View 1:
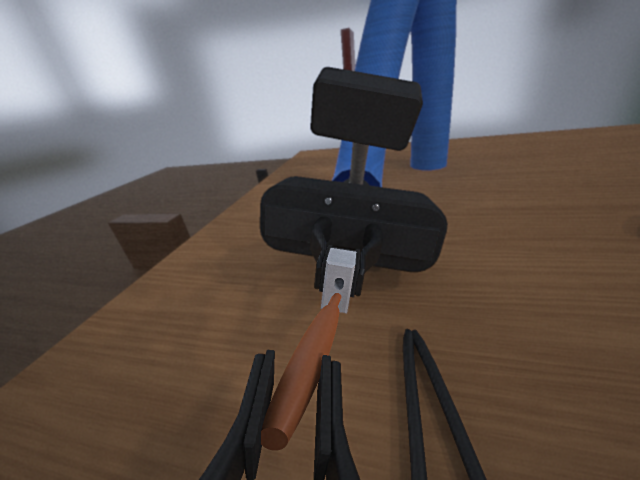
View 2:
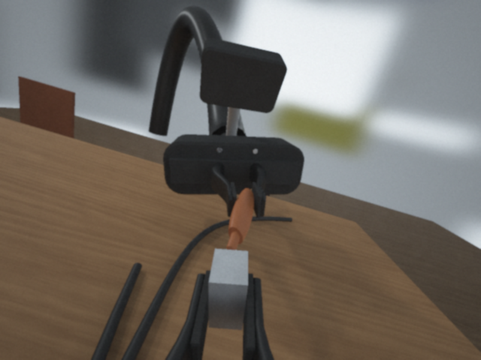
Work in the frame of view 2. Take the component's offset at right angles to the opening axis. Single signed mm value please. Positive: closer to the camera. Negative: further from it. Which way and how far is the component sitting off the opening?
-1

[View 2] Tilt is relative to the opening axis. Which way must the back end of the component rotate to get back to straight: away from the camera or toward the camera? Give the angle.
Toward the camera, 3°

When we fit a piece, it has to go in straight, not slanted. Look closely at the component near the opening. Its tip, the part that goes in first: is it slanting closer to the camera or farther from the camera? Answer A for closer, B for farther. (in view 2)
A

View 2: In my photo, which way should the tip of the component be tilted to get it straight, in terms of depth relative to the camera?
Away from the camera

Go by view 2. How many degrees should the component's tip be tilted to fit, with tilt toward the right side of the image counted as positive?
9°

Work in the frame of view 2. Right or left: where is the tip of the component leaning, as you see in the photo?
left
